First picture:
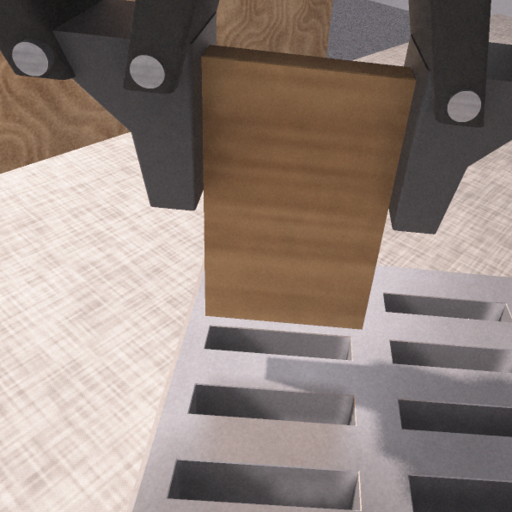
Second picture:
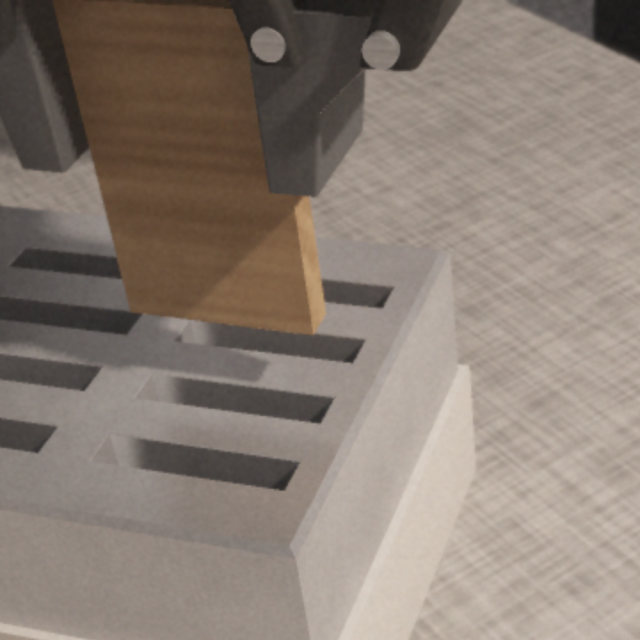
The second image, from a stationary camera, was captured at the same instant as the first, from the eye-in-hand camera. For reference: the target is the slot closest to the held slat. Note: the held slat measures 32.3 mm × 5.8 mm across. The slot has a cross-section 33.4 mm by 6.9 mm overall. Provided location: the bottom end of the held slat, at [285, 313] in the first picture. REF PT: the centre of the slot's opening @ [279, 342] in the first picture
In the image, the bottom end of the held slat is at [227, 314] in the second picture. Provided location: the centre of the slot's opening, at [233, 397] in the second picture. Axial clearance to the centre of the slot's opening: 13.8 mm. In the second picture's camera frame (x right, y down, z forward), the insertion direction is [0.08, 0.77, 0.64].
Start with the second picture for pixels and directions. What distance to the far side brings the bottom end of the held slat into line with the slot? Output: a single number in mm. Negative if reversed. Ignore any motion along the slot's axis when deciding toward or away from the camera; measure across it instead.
-4
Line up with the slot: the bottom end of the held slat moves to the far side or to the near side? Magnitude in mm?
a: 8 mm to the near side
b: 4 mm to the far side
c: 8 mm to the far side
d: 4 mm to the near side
d
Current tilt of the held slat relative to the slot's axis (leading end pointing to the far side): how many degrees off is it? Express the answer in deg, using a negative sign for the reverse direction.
0.0
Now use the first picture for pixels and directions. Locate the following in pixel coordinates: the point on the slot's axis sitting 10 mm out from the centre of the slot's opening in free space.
[283, 311]
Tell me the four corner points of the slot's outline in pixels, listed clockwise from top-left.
[210, 325], [350, 336], [352, 359], [204, 348]
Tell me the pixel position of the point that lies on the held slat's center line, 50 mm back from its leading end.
[308, 86]
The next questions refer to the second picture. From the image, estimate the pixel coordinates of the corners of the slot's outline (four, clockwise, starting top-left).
[151, 372], [334, 397], [320, 423], [134, 397]
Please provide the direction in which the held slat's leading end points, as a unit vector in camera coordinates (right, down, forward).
[0.08, 0.77, 0.64]
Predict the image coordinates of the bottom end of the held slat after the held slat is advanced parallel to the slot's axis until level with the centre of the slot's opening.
[240, 381]
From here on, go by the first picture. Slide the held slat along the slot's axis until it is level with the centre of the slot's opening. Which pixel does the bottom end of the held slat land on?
[280, 357]
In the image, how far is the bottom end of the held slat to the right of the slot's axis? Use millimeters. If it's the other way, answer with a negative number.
+1
